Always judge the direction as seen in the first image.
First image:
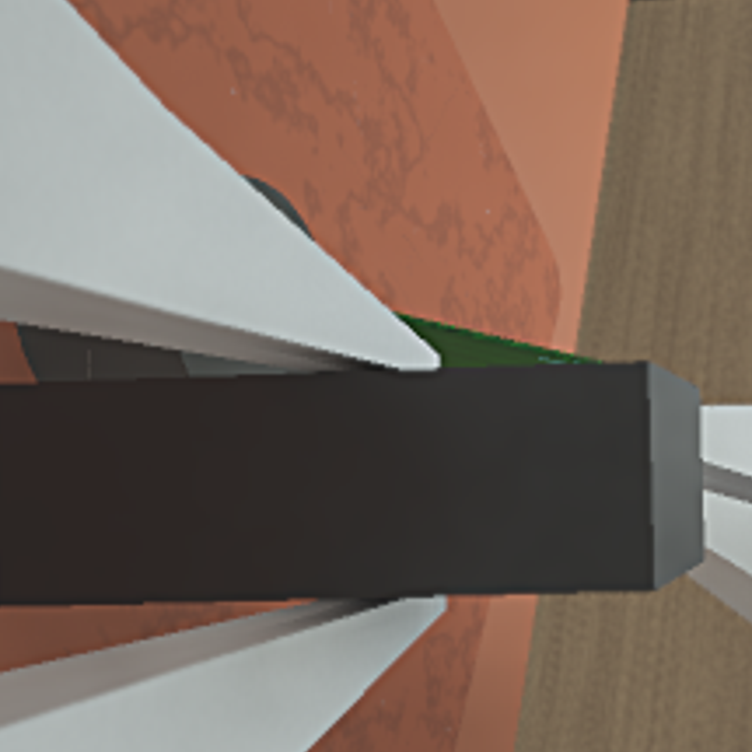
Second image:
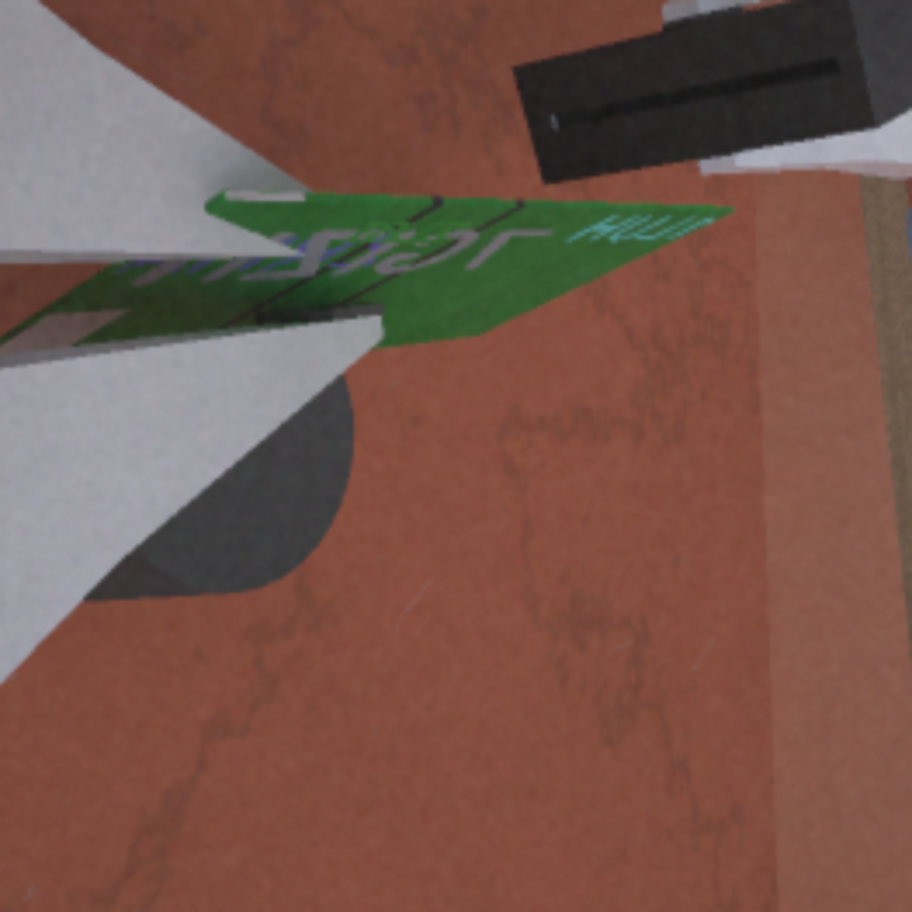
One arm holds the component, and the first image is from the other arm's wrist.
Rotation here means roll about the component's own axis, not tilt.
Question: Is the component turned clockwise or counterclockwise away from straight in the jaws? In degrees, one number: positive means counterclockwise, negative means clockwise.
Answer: -19
